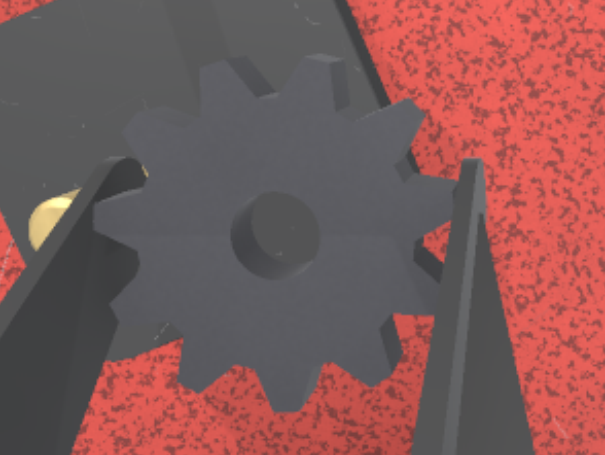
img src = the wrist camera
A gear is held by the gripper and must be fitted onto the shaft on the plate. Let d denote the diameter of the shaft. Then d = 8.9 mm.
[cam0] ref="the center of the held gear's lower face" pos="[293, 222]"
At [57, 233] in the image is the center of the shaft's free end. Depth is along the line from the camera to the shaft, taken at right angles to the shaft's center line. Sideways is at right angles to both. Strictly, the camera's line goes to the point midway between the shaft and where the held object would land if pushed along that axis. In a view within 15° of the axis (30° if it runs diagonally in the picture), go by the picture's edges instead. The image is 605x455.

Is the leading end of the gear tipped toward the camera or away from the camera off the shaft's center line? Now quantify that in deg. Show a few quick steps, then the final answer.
If it were straight, the gear would be seen about 23° from end-on
It's seen about 21° from end-on
Its rear end leans 23 - 21 = 2° toward the camera, so its leading end points away from the camera
Answer: Away, 2°
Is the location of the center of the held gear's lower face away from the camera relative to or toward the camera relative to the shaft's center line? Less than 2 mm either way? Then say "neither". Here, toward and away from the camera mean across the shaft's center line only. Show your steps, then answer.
Leading end at [293, 222], shaft at [57, 233]
Gap along the axis ≈ 2.7 mm
Pushed straight on, it lands at [300, 217]
Its miss has a component of 219.1 px toward the camera
Scale that way ≈ 7.48 px/mm
Offset = 219.1 / 7.48 = 29.3 mm
Answer: Toward
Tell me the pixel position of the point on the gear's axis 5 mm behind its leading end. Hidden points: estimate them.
[281, 231]
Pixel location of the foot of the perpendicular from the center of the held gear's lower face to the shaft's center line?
[45, 238]
